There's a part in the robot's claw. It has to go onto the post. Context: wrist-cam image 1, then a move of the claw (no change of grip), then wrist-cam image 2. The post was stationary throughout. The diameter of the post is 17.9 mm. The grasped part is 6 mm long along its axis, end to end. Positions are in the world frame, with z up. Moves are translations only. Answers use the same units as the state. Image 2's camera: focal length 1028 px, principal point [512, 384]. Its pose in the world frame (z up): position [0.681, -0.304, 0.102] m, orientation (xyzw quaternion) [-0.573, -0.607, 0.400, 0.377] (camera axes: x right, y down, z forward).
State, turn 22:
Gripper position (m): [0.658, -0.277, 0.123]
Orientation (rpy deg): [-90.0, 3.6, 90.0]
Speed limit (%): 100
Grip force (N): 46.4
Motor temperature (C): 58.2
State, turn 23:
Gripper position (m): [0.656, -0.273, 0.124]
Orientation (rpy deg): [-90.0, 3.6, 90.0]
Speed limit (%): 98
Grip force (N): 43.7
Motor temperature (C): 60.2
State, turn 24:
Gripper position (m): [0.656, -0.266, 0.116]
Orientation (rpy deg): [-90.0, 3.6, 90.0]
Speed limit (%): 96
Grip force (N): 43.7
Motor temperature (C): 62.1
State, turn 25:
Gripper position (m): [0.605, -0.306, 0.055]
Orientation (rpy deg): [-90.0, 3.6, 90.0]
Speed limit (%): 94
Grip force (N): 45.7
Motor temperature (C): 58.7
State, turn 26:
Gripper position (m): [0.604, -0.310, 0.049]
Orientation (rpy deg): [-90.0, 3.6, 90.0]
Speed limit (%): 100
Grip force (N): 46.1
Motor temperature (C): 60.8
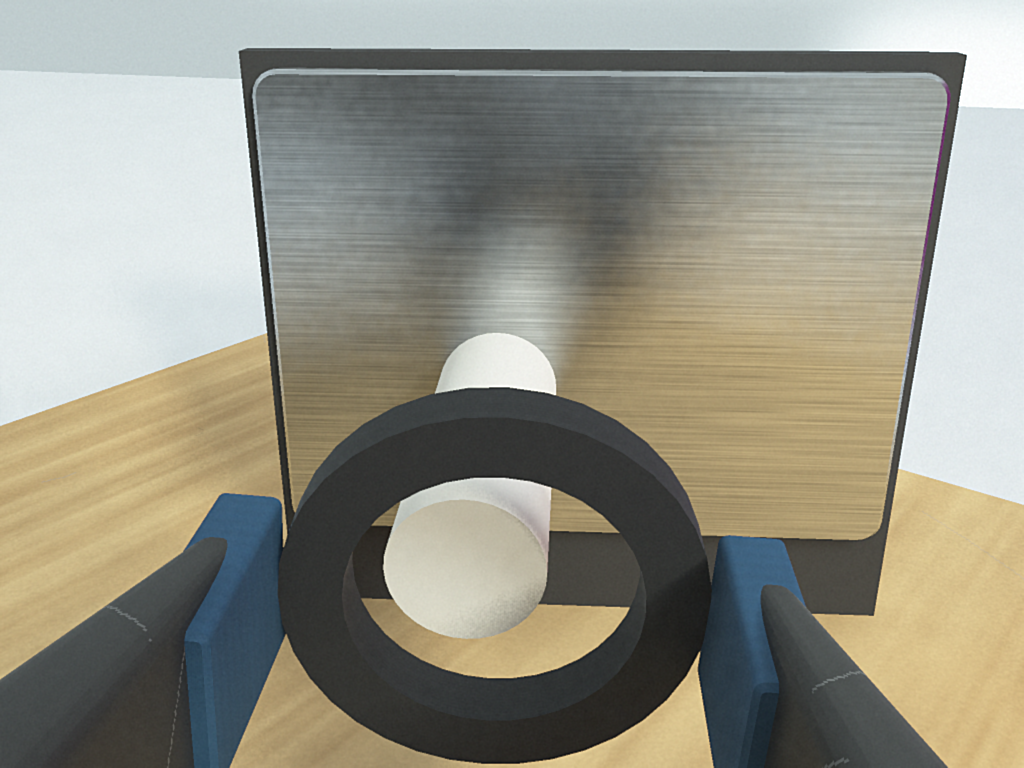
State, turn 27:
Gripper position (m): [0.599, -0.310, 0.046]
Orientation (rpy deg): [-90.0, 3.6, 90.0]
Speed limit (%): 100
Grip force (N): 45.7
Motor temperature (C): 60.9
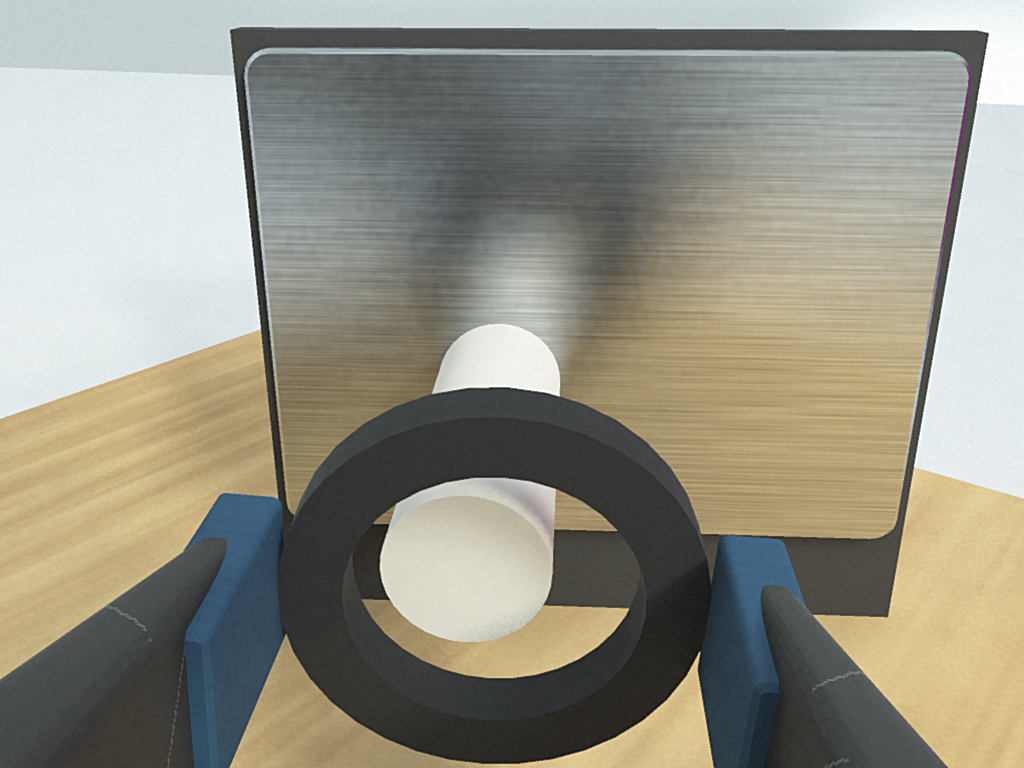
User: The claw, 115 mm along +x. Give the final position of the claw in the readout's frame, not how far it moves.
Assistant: [0.714, -0.310, 0.046]

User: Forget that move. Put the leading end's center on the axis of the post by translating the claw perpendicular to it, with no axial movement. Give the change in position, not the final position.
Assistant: [0.000, -0.003, -0.003]

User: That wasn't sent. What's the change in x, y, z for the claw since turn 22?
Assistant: [-0.059, -0.033, -0.077]
